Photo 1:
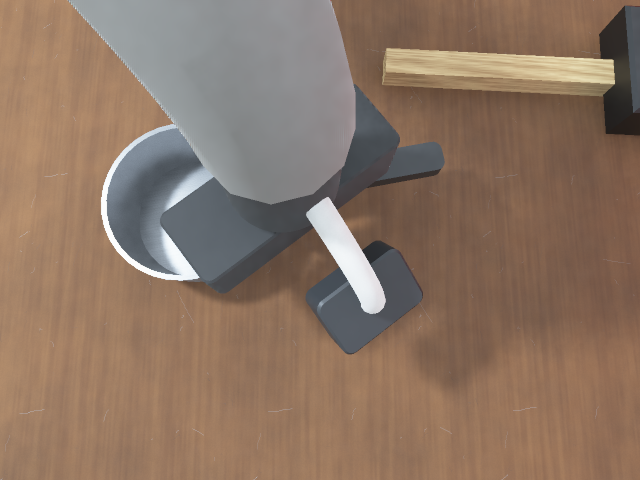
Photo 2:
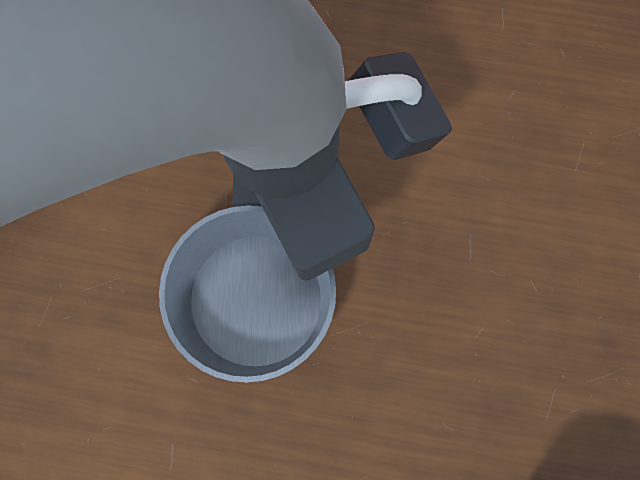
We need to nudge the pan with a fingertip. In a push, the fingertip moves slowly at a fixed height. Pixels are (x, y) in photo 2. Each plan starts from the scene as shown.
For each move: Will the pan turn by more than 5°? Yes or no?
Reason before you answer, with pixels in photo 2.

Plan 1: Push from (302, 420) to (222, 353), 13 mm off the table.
Center of mass: (253, 282)
Looking along the push, its line passes 52 mm left of the center of mass.
Pushing on the left turns it clockwise.
Answer: Yes

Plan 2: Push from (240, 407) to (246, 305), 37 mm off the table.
Center of mass: (253, 282)
Looking along the push, its line passes 2 mm left of the center of mass.
That leaves almost no lever to turn it.
Answer: No

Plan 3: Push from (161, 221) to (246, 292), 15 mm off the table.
Center of mass: (253, 282)
Looking along the push, its line passes 8 mm right of the center of mass.
Pushing on the right turns it counterclockwise.
Answer: Yes
